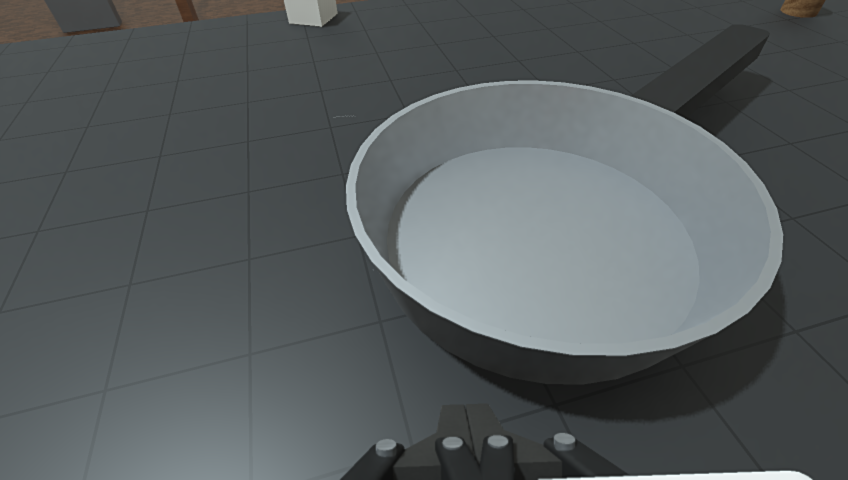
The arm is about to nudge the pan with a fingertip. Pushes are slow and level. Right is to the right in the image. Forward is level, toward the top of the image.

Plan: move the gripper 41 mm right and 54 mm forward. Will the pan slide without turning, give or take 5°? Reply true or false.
false

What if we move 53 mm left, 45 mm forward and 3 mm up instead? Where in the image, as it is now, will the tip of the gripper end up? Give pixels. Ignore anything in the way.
[306, 292]
